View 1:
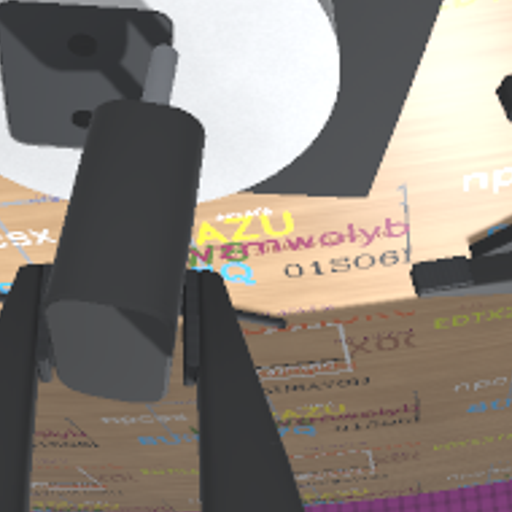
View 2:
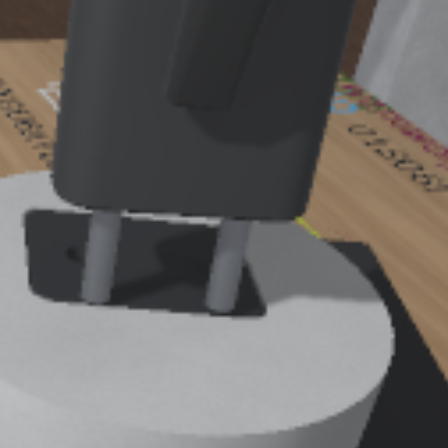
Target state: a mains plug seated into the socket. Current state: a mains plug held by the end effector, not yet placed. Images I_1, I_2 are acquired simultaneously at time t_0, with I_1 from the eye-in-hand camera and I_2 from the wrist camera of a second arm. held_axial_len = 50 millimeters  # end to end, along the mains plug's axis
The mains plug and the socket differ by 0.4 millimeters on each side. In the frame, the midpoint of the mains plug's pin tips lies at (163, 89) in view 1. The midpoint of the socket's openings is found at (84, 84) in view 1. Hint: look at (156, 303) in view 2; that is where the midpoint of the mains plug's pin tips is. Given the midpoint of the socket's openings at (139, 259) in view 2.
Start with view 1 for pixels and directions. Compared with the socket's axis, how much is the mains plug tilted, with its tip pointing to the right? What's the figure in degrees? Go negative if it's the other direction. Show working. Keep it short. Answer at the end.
Tip at (163, 89)
30 mm back along its center line: (133, 238)
If it were straight, that would be at (154, 238)
The difference has a component of 20.9 px to the left
At about 6.68 px/mm, that's 20.9 / 6.68 = 3.1 mm
Its tail end leans asin(3.1 / 30) = 6° that way, so its tip points to the right
Answer: +6
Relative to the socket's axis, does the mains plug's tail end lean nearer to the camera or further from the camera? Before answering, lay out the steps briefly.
If it were straight, the mains plug would be seen about 48° from end-on
It's seen about 50° from end-on
Its tail end leans 50 - 48 = 2° further from the camera, so its tip points nearer to the camera
Answer: further
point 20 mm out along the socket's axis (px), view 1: (70, 177)
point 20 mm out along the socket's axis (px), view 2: (165, 146)
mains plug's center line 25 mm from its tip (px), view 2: (184, 144)
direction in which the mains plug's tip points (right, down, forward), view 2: [-0.08, 0.87, 0.49]
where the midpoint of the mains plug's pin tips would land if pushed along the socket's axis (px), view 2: (156, 307)
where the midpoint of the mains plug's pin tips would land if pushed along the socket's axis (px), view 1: (163, 87)
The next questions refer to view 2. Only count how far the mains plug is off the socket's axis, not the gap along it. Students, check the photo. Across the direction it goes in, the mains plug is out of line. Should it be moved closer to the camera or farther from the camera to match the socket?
Farther
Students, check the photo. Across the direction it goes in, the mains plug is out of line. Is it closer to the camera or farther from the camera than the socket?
Closer
